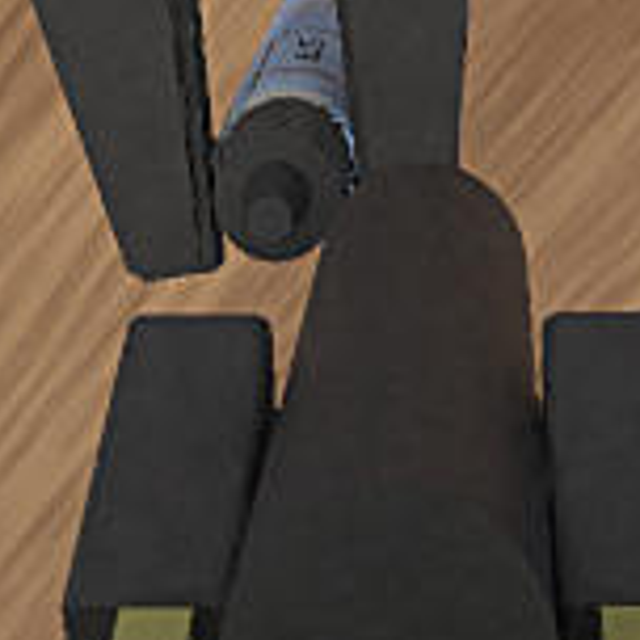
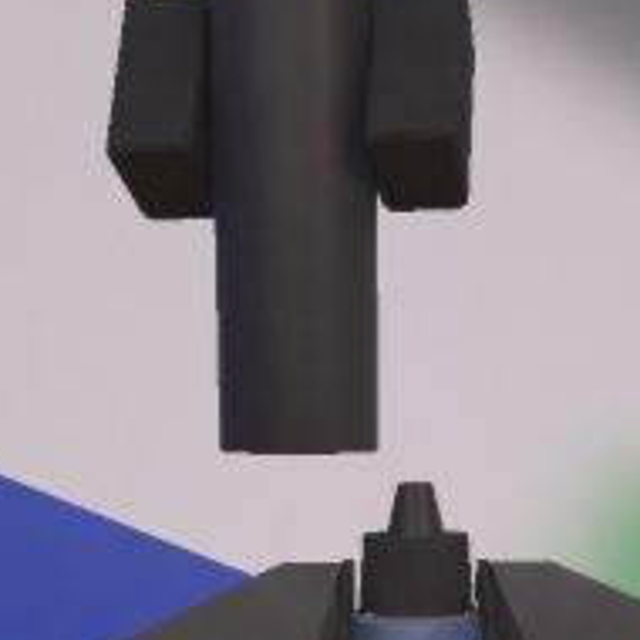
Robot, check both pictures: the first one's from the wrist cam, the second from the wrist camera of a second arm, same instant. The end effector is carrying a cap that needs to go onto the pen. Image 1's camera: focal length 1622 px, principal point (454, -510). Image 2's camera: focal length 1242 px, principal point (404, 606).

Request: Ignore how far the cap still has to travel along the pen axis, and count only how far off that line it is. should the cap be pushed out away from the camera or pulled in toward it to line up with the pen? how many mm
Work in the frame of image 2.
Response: pulled in toward the camera, 5.0 mm
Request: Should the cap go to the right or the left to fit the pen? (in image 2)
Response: It should go to the right.
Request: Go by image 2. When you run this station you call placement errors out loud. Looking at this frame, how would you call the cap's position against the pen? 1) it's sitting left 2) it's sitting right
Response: 1
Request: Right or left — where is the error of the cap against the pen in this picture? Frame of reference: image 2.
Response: Left
